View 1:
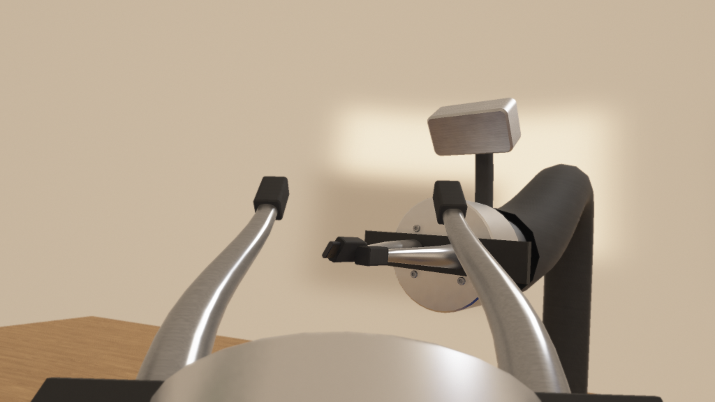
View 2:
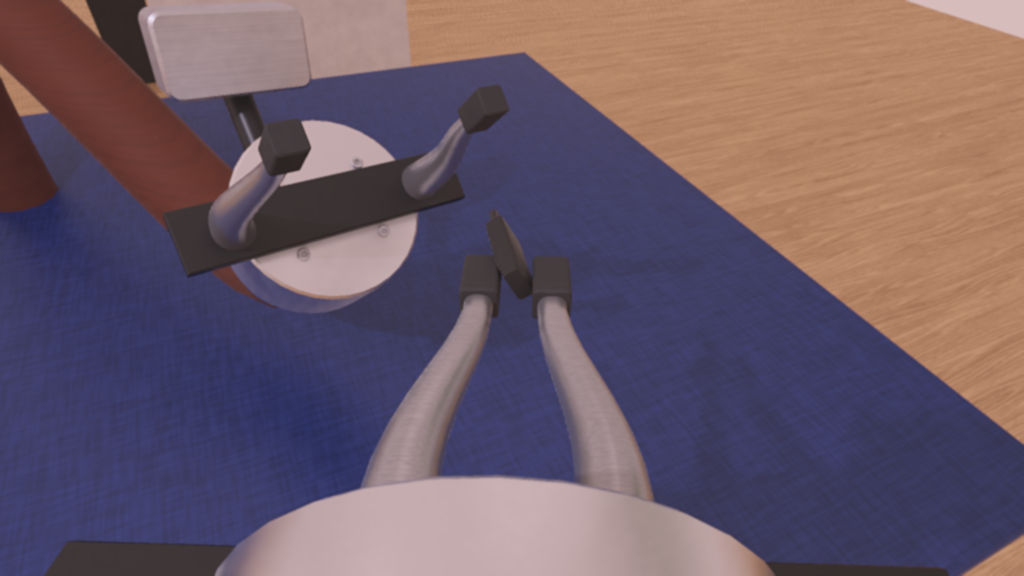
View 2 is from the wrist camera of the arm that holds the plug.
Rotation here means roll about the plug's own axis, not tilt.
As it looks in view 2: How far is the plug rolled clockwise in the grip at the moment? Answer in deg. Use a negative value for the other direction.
-29
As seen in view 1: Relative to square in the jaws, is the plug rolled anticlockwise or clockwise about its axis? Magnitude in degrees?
clockwise, 29°
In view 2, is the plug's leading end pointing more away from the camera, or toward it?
away
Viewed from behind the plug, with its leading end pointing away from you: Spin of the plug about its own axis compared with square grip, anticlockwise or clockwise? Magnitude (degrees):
anticlockwise, 29°
